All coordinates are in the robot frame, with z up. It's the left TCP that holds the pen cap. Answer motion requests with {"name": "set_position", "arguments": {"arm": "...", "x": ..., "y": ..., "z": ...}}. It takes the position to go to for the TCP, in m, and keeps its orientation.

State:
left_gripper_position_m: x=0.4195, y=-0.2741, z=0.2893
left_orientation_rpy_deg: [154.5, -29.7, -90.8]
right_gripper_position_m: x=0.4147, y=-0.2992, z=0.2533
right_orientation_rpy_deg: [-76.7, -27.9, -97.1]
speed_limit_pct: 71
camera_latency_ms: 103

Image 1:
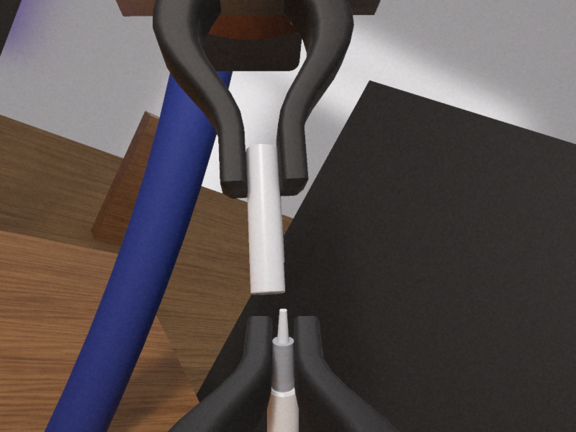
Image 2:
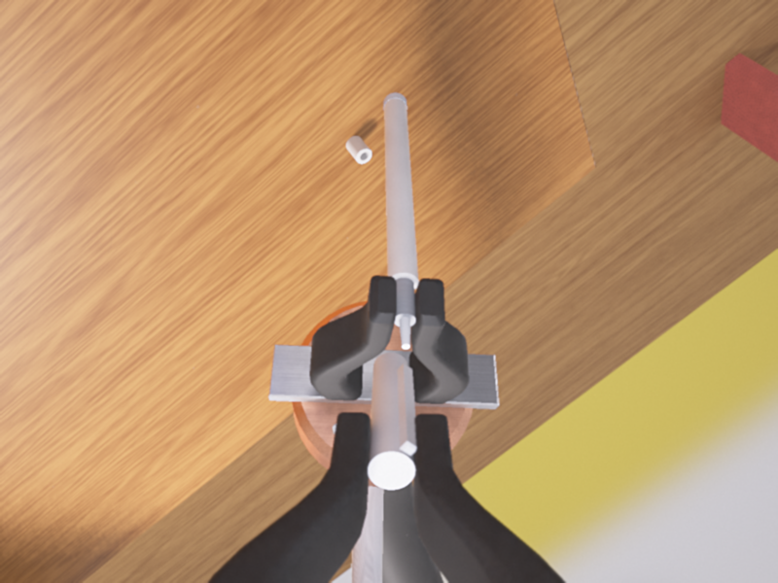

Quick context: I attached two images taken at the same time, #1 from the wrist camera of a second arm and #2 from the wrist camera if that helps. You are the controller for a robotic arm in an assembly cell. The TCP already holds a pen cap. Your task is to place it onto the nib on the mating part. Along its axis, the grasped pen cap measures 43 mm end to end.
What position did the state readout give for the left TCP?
x=0.4195, y=-0.2741, z=0.2893
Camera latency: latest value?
103 ms
